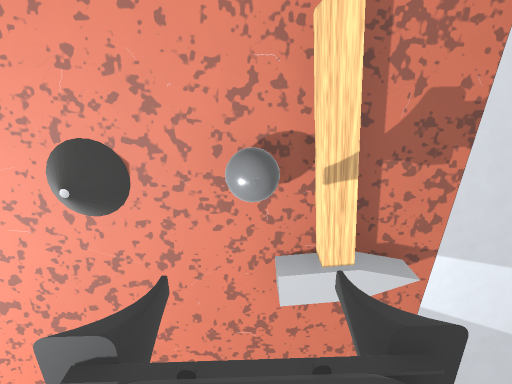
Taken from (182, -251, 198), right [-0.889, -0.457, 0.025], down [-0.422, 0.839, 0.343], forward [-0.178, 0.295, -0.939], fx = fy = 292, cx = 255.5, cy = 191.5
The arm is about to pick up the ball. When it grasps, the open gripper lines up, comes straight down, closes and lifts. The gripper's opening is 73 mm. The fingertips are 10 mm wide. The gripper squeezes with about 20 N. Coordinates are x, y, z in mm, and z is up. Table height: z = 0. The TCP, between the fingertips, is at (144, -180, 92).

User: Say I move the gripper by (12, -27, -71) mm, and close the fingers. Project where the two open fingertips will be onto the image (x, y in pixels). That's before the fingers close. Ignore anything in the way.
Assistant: (195, 172) and (311, 170)

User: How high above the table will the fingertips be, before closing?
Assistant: 21 mm

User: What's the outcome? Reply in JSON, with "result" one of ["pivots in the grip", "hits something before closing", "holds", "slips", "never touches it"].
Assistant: {"result": "holds"}

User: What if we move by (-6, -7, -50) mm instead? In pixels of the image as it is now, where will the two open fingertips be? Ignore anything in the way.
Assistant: (203, 225) and (326, 222)

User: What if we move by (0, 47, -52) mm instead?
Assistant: (162, 286) and (274, 283)

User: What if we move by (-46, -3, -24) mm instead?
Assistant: (262, 282) and (397, 278)

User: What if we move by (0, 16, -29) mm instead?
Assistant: (171, 272) and (304, 268)
